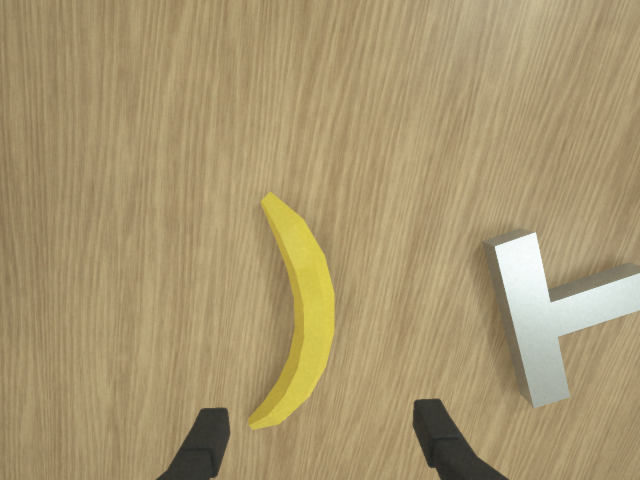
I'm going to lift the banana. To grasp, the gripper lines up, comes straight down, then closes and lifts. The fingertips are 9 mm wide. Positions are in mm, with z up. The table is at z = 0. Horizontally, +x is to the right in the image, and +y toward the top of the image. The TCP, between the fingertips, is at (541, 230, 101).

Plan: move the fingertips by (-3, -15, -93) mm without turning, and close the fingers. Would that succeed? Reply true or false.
true

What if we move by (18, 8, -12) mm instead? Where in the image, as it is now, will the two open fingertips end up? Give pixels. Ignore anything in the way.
(282, 379) and (450, 372)

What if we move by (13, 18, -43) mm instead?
(278, 319) and (414, 314)
